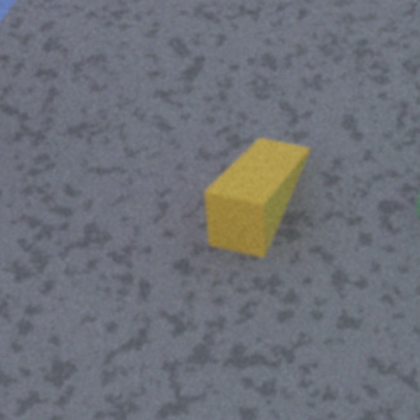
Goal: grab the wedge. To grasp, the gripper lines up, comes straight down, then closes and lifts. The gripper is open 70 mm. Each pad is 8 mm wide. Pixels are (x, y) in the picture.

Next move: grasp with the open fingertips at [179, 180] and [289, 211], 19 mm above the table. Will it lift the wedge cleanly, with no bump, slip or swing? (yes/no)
yes
